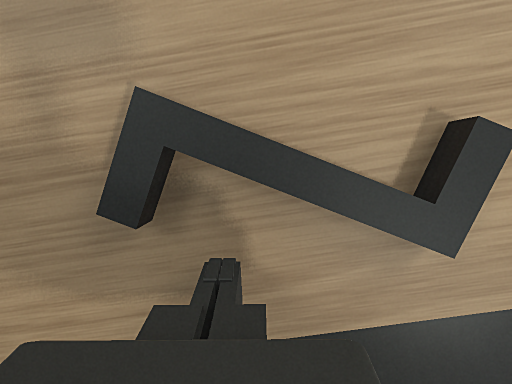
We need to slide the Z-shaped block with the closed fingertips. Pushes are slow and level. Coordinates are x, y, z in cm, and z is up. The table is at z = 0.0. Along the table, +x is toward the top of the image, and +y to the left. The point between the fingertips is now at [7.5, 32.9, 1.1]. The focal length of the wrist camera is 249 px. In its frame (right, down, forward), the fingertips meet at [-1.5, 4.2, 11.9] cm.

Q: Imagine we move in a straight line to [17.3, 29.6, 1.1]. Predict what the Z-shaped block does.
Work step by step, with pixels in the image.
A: The push goes from [224, 281] to [299, 61].
In the image, it goes mostly up.
The center of mass is at [297, 174].
The push's line passes left of the center of mass.
Pushing up, left of the center of mass, turns it clockwise.
Answer: It slides, and turns clockwise by about 40° (seen from above).
